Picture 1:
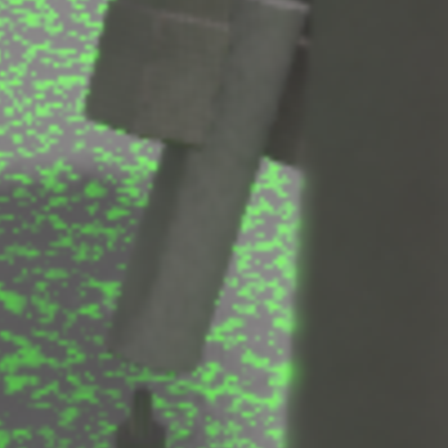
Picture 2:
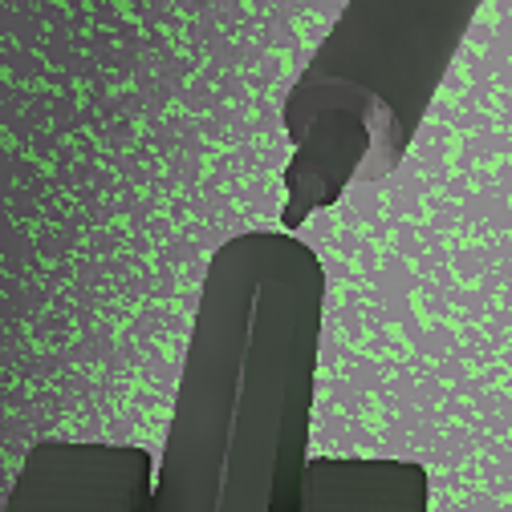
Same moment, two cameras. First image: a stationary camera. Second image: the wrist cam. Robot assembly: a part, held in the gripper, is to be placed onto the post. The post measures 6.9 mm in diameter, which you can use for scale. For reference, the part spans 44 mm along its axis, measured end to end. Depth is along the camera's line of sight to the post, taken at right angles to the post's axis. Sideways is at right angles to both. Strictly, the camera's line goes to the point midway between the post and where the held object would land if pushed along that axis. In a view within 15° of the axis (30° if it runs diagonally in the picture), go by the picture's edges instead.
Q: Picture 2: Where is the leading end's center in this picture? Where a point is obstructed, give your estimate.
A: (266, 278)

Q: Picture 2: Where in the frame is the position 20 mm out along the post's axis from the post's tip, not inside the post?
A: (192, 390)

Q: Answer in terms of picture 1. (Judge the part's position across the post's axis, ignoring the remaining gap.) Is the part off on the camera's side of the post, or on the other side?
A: the camera's side

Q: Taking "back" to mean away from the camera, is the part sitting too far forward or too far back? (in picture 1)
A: too far forward

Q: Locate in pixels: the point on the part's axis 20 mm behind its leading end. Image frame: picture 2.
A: (236, 451)

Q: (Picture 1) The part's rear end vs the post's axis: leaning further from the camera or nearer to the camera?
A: further

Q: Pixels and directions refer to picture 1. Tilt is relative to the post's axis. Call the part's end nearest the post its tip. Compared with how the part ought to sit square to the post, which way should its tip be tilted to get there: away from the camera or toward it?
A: Away from the camera

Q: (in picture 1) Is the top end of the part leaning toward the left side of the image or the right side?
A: Right side

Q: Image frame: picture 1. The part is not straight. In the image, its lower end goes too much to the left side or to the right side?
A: left

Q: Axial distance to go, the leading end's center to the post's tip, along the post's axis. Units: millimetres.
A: 5.4 mm

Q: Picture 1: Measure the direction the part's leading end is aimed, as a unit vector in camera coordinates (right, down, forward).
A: [-0.26, 0.91, 0.32]

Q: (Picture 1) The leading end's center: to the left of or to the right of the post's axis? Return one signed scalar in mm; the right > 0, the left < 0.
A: +0.7

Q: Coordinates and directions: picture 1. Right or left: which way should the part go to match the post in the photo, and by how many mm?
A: Left, 0.7 mm

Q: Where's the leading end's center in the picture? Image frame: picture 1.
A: (149, 358)

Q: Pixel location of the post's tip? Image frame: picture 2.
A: (289, 221)

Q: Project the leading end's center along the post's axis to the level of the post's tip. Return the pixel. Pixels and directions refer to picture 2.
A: (289, 237)

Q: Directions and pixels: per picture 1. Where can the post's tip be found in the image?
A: (142, 391)

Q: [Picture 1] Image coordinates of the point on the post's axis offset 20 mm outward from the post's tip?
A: (148, 237)

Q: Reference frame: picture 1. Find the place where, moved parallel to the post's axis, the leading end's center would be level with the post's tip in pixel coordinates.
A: (147, 399)

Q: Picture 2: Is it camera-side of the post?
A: No.

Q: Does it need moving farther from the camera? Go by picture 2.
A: No.

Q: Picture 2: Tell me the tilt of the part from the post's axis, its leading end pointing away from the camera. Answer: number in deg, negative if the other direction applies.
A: +15
